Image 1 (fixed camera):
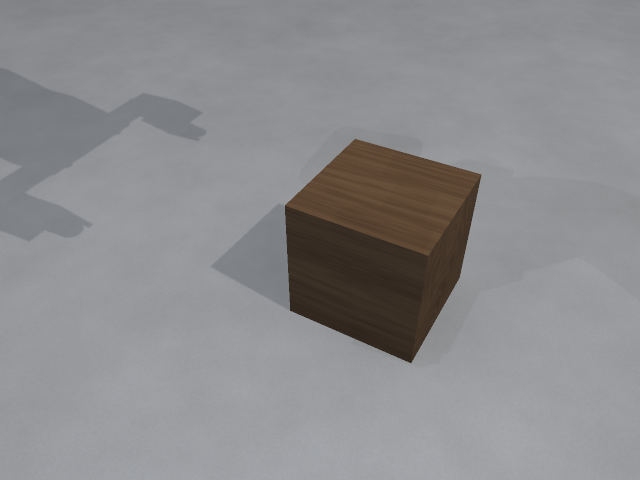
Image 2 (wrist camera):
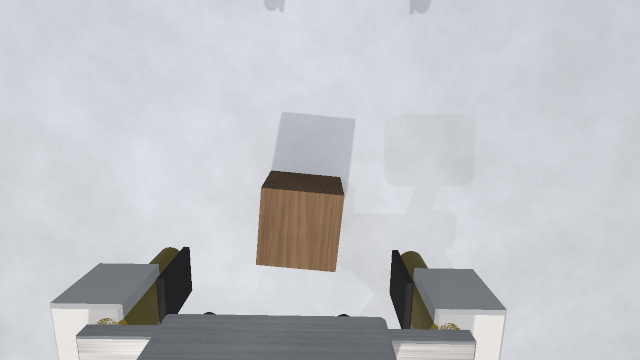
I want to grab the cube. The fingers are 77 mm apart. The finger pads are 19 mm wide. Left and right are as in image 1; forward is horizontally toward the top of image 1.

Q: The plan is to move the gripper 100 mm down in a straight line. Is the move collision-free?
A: Yes
